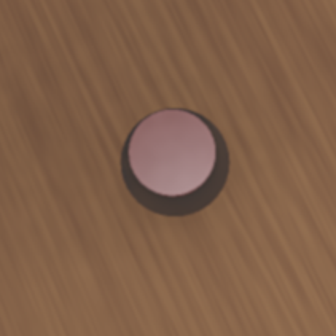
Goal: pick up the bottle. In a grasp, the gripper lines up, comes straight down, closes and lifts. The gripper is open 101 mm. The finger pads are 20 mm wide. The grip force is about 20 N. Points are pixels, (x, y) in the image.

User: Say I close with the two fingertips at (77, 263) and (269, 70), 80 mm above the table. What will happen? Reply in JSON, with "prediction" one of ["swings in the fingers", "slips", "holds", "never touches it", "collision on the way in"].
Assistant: {"prediction": "holds"}
